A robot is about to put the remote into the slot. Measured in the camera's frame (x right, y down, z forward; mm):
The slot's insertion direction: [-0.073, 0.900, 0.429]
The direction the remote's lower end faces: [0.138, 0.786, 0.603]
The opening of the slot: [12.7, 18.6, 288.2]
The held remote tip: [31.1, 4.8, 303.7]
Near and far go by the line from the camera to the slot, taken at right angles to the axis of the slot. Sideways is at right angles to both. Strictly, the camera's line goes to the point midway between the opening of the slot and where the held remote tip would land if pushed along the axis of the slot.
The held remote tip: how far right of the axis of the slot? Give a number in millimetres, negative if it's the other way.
15.3
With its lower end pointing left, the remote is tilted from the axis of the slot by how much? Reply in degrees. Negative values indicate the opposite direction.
-10.5
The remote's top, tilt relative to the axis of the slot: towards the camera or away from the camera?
Towards
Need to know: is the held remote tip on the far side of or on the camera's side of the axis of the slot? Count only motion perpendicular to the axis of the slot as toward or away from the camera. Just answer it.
Far side
